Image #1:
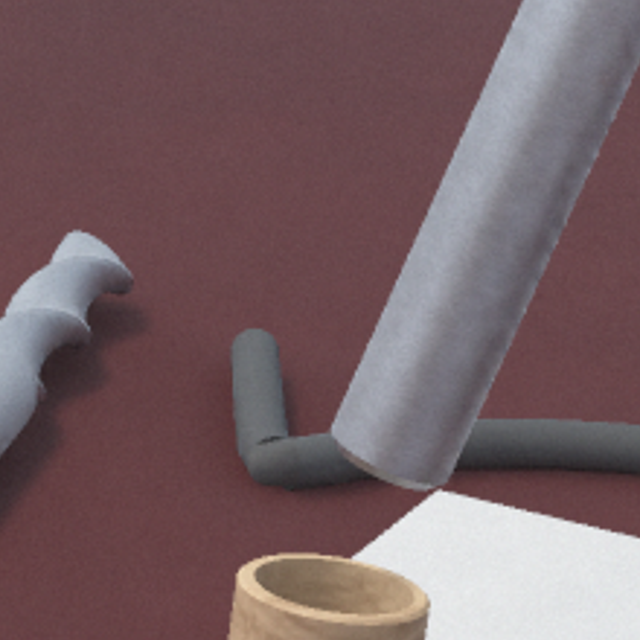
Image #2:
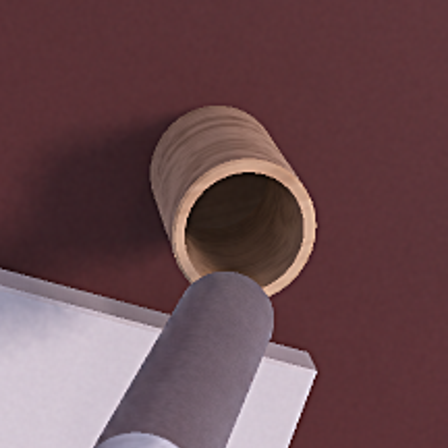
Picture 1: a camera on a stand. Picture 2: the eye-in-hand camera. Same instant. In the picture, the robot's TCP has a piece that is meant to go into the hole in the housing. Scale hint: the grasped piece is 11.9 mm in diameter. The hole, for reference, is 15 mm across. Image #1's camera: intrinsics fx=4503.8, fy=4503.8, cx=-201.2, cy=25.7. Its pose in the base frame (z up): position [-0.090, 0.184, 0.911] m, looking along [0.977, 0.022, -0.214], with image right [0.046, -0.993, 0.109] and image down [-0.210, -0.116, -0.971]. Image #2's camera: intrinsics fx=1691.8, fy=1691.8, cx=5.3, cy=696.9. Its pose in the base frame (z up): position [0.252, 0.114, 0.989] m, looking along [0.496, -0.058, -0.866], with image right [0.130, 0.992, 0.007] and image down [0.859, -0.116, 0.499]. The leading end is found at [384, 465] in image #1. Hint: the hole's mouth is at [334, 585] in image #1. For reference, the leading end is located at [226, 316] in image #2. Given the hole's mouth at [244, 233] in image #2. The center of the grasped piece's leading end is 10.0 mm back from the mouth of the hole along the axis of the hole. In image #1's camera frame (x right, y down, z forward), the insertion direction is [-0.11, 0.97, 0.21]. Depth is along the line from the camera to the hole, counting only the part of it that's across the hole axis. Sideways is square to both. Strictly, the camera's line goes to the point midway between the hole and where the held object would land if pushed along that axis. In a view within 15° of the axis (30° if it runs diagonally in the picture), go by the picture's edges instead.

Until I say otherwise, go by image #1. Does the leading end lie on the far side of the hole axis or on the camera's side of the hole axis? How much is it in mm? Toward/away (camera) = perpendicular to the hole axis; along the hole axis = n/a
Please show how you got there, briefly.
Image #1: leading end at [384, 465], hole at [334, 585]
Image #2: leading end at [226, 316], hole at [244, 233]
Let g be the gap along the axis, d the offset away from image #1's camera, and s the offset to the right in image #1
s ≈ 3.0 mm
In image #1 it looks 11.9 mm out along the axis: 0.95 g + 0.32 d = 11.9
In image #2 it looks 7.8 mm out along the axis: 0.29 g + 0.84 d - 0.46 s = 7.8
Solving: g = 10.0 mm, d = 7.5 mm
Answer: far side, 7.5 mm

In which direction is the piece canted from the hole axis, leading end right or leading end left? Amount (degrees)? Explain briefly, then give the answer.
Leading end at [384, 465]
30 mm back along its center line: [513, 181]
If it were straight, that would be at [428, 158]
The difference has a component of 87.1 px right
At about 10.91 px/mm, that's 87.1 / 10.91 = 8.0 mm
Its back end leans asin(8.0 / 30) = 15° that way, so its leading end points left
Answer: left, 15°
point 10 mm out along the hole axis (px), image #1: [348, 484]
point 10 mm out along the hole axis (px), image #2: [255, 255]
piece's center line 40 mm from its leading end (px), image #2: [168, 434]
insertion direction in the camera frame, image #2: [-0.01, -0.50, 0.87]
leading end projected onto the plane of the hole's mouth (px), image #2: [217, 292]
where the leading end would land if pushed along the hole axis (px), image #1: [369, 565]

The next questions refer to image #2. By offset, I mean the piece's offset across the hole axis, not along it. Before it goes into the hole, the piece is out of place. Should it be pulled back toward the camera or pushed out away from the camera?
Pulled back

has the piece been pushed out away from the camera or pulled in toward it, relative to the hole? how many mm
pushed out away from the camera, 5.4 mm
